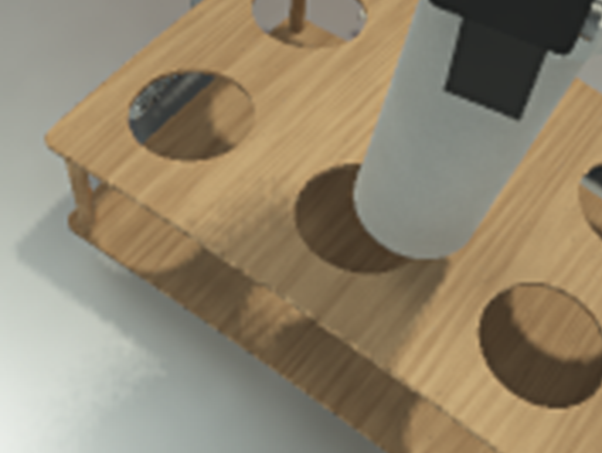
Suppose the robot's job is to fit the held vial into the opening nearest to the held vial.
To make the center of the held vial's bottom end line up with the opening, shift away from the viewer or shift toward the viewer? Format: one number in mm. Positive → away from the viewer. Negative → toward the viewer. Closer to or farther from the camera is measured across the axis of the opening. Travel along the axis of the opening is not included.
2.7

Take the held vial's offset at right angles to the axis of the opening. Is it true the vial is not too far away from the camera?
Yes

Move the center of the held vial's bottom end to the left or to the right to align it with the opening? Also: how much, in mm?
left, 10.8 mm

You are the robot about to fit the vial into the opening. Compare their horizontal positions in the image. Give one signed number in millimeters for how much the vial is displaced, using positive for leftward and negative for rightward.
-10.8 mm

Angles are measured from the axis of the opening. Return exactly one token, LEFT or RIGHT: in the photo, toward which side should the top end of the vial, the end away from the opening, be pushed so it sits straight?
LEFT

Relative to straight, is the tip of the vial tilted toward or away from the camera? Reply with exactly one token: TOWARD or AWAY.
AWAY
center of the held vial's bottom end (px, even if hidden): (415, 204)
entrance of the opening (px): (361, 216)
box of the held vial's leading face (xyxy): [359, 156, 470, 255]
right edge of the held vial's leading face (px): (469, 222)
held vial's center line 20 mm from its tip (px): (439, 156)
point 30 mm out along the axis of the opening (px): (380, 132)
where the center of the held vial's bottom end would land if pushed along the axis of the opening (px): (405, 238)
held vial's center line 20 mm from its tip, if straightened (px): (434, 145)
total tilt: 7.5°
